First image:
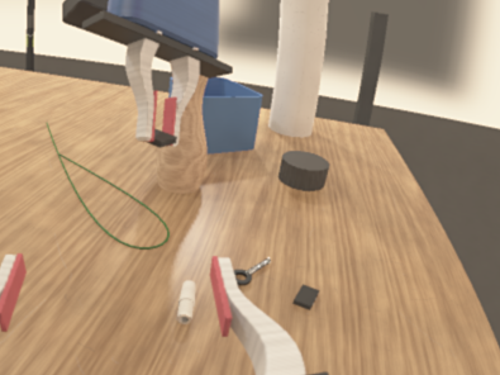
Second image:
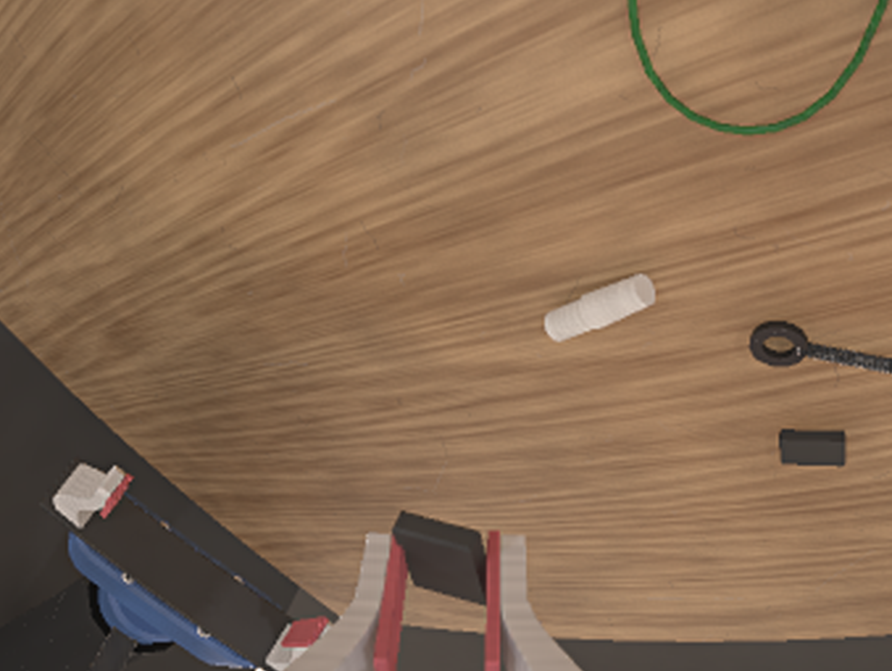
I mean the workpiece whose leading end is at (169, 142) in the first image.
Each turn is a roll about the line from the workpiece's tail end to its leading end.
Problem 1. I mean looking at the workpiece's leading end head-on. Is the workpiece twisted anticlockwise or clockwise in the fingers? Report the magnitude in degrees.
19 degrees anticlockwise
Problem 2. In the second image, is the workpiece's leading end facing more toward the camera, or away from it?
away
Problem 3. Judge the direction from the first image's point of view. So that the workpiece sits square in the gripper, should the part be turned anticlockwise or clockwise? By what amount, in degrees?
19 degrees clockwise
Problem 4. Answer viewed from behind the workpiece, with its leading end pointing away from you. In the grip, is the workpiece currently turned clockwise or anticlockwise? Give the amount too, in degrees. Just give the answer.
19 degrees clockwise
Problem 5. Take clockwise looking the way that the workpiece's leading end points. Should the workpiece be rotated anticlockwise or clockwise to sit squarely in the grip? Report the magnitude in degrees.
19 degrees anticlockwise
